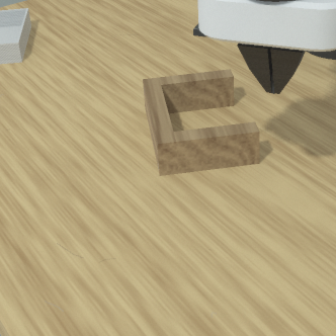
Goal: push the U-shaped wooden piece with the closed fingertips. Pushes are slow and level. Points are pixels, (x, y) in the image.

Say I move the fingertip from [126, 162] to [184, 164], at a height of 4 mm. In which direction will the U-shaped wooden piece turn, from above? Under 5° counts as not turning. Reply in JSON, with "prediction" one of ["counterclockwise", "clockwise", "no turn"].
{"prediction": "counterclockwise"}

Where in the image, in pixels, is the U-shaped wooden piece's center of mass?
[184, 120]
